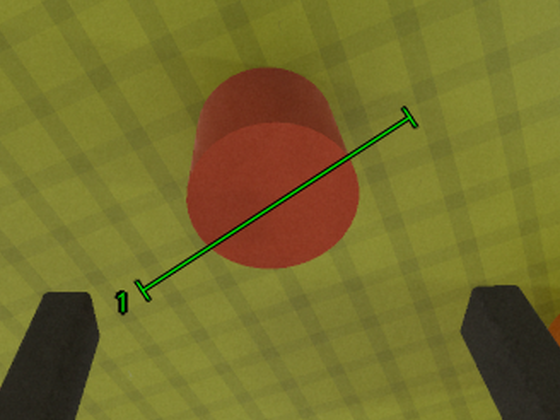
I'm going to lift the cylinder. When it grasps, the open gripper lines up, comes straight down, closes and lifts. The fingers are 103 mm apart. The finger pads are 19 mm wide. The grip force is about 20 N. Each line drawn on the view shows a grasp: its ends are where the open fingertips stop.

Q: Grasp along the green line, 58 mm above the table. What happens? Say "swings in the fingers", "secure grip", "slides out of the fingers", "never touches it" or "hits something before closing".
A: never touches it
